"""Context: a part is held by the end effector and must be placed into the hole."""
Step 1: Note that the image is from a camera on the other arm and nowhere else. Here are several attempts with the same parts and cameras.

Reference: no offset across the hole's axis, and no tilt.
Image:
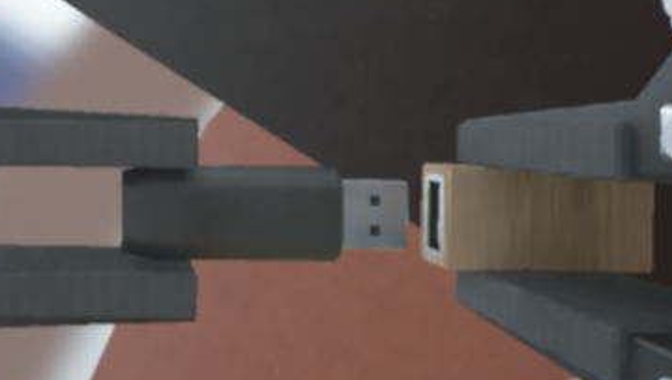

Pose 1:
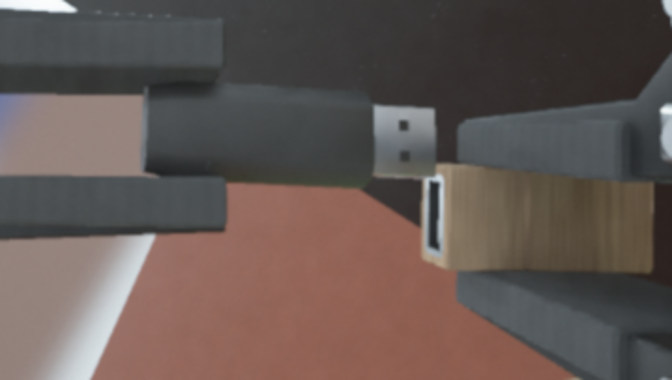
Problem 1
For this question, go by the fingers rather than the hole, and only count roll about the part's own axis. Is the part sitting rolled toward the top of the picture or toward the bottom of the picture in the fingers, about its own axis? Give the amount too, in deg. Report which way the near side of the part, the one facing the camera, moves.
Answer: 0.1° down

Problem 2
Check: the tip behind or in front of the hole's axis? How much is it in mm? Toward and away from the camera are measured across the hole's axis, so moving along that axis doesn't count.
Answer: 3.6 mm in front

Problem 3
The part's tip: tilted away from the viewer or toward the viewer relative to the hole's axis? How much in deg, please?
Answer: 4.4° away
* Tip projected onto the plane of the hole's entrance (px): (442, 144)

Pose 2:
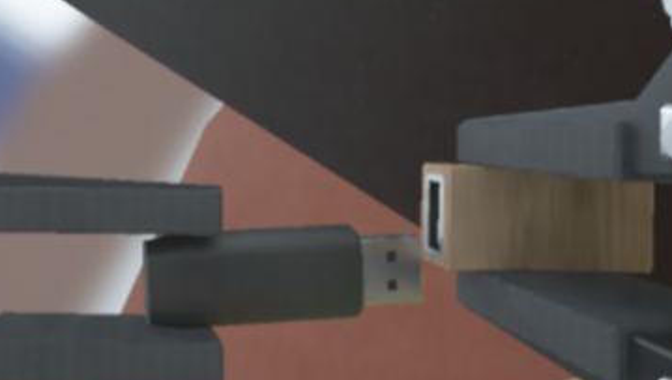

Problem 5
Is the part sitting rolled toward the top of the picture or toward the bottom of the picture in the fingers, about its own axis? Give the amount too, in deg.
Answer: 6.1° down

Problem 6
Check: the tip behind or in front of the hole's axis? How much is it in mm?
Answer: 5.3 mm behind

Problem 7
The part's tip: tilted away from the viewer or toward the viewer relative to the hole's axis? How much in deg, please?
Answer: 3.7° away
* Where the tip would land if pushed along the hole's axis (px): (424, 266)

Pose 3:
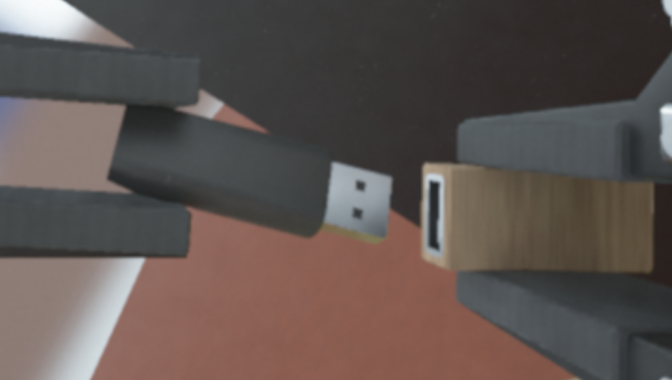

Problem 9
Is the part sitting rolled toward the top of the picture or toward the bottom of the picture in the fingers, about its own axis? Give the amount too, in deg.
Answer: 22.2° up

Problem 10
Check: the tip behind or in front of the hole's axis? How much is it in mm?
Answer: 1.5 mm behind
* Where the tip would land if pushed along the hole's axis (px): (430, 211)

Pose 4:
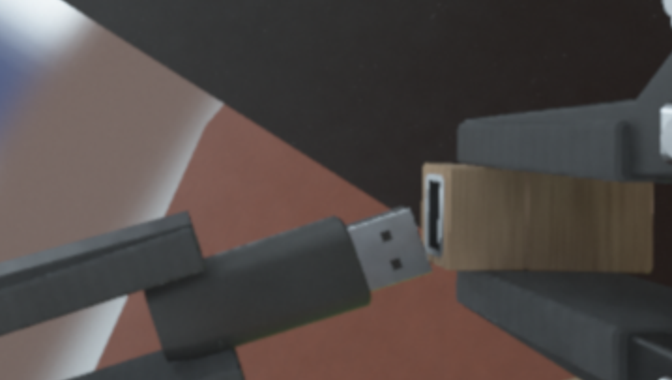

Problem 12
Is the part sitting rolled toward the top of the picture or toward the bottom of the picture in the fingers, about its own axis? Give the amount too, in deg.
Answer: 0.0°

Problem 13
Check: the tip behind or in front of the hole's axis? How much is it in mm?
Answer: 2.2 mm behind

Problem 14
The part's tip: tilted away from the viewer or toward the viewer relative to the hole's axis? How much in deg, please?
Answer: 6.7° toward
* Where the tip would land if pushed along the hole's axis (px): (430, 238)
